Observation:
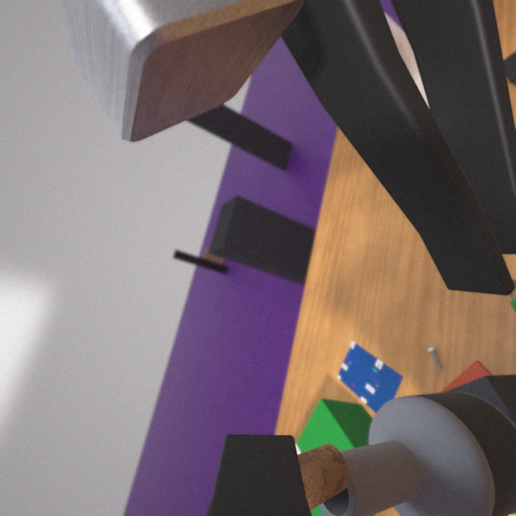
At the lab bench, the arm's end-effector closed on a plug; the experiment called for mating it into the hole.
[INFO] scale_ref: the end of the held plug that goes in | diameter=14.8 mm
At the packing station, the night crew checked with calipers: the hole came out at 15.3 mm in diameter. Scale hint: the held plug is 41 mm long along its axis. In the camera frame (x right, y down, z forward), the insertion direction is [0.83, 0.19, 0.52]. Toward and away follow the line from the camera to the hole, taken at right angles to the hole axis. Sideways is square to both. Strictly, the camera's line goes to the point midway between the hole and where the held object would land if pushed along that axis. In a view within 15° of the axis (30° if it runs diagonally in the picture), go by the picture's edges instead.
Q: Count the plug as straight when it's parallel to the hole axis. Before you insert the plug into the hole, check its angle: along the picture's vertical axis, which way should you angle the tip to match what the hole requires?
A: Down
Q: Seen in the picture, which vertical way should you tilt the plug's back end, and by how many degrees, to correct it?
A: Up, 7.7°
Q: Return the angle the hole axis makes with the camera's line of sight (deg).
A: 47.3°
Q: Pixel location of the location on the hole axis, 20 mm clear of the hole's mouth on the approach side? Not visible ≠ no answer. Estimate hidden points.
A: (289, 501)
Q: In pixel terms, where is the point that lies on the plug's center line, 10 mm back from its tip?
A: (312, 476)
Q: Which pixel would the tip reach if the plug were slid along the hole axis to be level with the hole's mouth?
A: (344, 463)
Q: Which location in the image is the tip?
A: (334, 466)
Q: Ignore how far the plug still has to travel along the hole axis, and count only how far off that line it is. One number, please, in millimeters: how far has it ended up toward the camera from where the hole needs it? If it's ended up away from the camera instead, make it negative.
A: +10.0 mm
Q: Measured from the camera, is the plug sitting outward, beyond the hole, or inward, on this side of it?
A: Inward
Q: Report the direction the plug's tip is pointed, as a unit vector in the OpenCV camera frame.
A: [0.84, 0.02, 0.54]
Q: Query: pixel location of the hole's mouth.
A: (332, 488)
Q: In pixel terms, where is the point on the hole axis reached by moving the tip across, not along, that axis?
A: (321, 492)
